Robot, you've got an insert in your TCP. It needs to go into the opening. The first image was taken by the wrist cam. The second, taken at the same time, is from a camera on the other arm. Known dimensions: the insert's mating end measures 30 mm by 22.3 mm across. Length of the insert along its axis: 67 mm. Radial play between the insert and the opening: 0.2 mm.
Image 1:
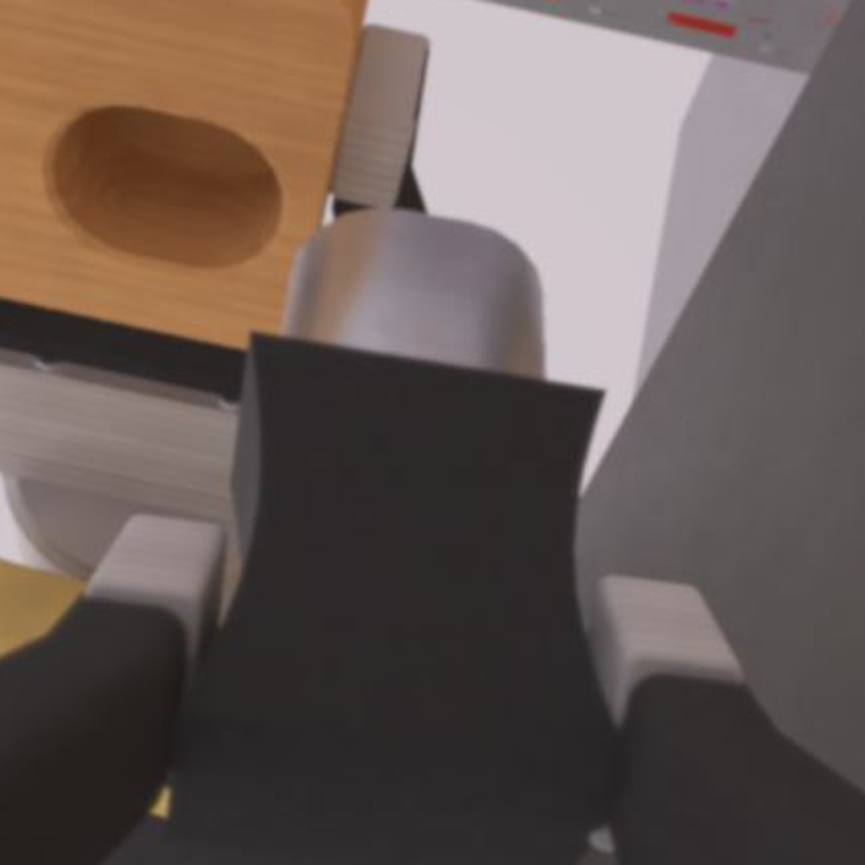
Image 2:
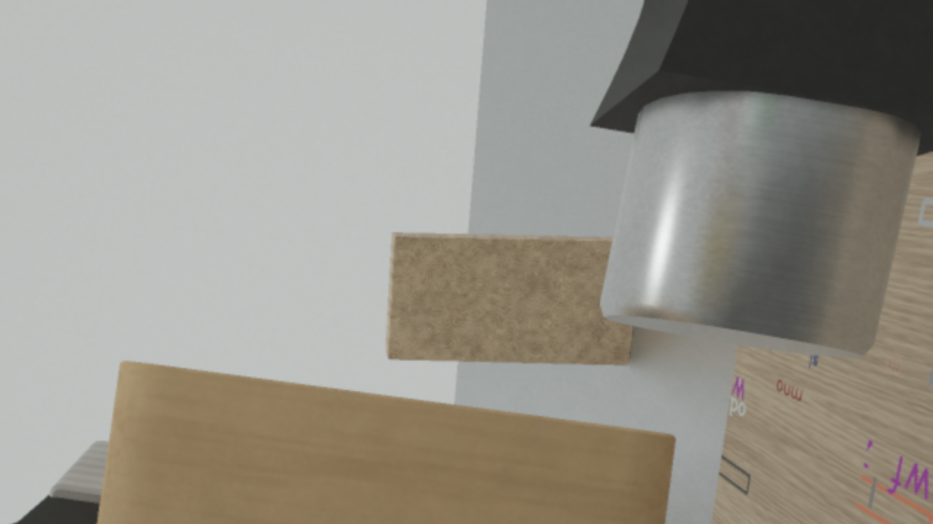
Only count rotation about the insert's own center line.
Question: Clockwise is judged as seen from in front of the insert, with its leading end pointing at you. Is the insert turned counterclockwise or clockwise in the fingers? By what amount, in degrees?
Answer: 5° counterclockwise
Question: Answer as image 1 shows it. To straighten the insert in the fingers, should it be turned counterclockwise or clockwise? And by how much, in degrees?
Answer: 5° counterclockwise
